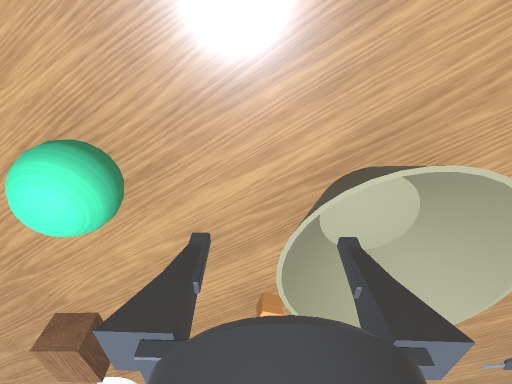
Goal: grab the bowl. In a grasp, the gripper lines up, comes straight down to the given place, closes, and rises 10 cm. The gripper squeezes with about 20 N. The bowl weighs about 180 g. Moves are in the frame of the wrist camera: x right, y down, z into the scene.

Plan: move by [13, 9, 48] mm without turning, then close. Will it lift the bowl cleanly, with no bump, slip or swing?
No

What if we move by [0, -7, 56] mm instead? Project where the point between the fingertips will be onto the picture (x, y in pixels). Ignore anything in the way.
[268, 216]

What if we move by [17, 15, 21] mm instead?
[301, 258]

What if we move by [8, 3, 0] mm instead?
[289, 246]

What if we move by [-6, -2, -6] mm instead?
[262, 237]
